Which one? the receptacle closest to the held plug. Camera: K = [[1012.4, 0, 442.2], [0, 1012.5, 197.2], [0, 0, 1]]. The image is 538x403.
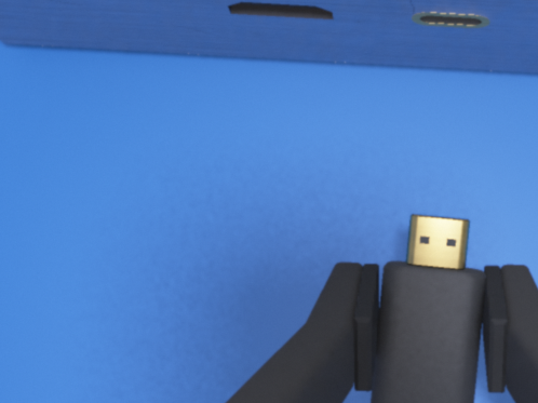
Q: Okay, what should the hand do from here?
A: Tilt the held plug's tail end 3° to the right and 13° nearer to the camera, pivoting on its tip. Twist it 2° clockwise, as seen from its tail end. Shift the held plug 3.0 mm nearer to the camera. Then guide it straight in.

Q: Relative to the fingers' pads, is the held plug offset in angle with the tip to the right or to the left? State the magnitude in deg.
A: Right, 5°

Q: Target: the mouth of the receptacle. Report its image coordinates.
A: (450, 20)

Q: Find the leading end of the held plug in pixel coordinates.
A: (440, 216)

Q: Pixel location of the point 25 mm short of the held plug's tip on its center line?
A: (422, 395)

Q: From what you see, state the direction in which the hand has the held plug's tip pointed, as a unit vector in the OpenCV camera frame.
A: [0.10, -0.99, -0.05]

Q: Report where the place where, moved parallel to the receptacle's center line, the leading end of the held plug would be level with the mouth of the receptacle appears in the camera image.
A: (448, 27)

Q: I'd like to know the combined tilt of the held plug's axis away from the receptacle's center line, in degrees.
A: 14°
